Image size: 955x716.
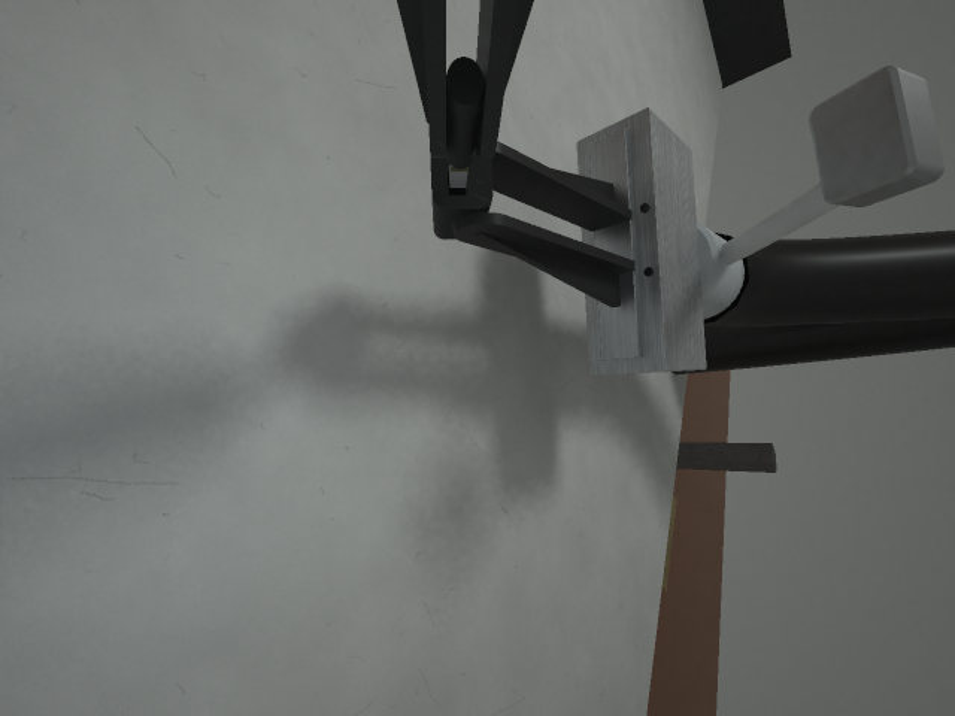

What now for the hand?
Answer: It's lined up and straight, so guide it straight in.
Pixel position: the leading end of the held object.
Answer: (457, 177)
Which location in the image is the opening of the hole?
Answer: (456, 183)
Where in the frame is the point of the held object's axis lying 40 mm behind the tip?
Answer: (463, 96)
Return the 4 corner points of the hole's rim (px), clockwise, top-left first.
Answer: (447, 171), (465, 171), (466, 195), (448, 195)
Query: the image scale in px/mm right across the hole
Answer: 3.0
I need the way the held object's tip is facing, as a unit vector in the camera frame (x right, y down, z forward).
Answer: [-0.09, 0.05, 1.00]
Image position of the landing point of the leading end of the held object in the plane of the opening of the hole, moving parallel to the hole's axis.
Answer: (456, 183)
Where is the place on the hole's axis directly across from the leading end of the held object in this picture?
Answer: (457, 177)
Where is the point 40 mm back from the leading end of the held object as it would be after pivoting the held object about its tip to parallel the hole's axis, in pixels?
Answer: (463, 96)
